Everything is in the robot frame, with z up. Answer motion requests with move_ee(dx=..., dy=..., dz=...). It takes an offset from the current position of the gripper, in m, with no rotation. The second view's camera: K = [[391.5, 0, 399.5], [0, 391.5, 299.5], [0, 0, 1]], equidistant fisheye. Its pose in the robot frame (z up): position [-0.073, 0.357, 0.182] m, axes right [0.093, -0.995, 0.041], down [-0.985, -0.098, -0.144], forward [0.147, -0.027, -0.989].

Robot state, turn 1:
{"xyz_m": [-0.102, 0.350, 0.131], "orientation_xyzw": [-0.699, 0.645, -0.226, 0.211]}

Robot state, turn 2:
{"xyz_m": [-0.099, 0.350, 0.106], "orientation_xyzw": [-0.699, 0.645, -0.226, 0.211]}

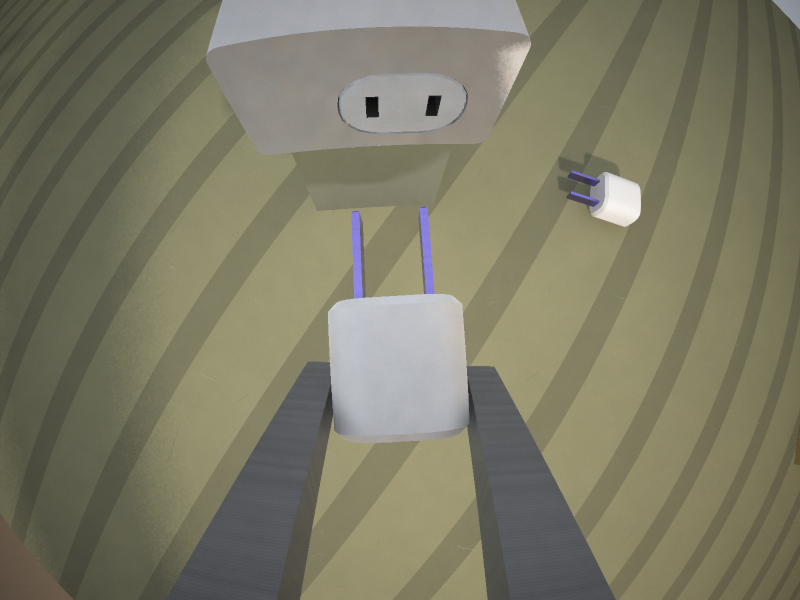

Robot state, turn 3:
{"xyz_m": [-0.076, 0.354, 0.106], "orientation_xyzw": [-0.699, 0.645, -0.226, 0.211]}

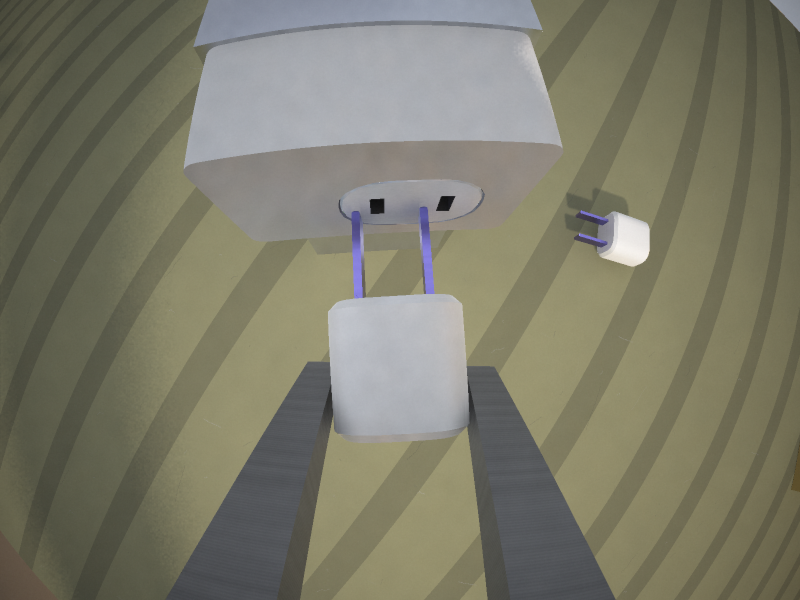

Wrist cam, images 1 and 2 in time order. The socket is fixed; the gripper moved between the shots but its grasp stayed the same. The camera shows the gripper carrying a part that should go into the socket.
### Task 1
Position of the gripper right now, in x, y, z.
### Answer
[-0.076, 0.354, 0.106]
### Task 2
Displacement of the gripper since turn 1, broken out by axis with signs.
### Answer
[0.026, 0.004, -0.025]
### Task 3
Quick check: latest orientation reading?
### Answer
[-0.699, 0.645, -0.226, 0.211]
